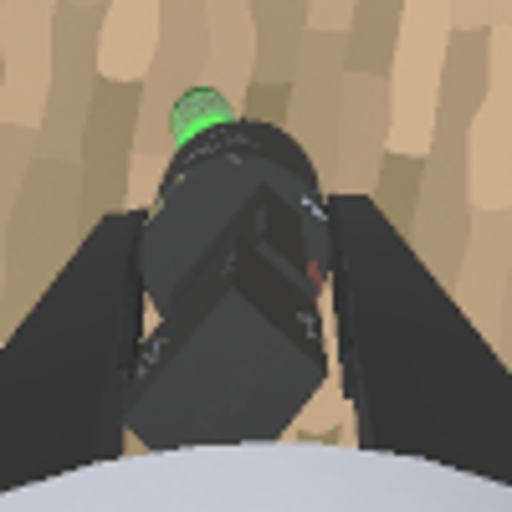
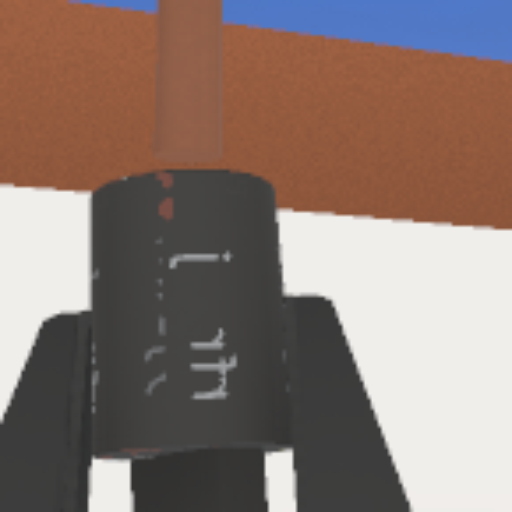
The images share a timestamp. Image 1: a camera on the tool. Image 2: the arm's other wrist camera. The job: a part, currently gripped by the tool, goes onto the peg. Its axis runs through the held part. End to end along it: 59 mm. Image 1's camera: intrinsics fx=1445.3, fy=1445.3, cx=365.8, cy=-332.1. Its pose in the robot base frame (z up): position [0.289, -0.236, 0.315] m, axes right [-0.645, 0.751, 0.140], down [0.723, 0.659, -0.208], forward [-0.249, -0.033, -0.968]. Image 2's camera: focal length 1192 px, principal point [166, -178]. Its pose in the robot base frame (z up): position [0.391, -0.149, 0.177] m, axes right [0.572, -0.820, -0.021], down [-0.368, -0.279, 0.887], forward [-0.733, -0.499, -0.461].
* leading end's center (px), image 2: [182, 193]
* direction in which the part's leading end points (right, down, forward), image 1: [-0.07, 0.15, 0.99]
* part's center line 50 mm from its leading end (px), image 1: [228, 356]
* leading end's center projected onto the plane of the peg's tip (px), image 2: [182, 159]
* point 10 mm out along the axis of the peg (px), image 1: [237, 228]
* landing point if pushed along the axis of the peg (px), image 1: [238, 198]

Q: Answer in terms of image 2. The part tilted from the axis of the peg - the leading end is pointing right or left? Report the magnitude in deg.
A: left, 4°

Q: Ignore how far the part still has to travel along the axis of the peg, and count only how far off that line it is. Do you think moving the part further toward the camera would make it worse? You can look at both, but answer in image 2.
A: No
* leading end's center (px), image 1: [239, 202]
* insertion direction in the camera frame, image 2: [0.02, -0.89, 0.46]
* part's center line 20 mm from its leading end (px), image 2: [194, 438]

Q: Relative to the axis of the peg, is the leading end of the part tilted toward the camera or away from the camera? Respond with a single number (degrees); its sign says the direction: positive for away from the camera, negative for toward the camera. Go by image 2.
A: 4

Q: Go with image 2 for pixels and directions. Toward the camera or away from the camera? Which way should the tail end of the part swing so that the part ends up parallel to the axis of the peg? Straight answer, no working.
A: away
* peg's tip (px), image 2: [187, 156]
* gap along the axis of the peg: 3.0 mm
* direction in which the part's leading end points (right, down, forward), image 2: [-0.04, -0.85, 0.52]
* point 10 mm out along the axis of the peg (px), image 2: [186, 272]
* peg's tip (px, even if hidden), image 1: [232, 212]
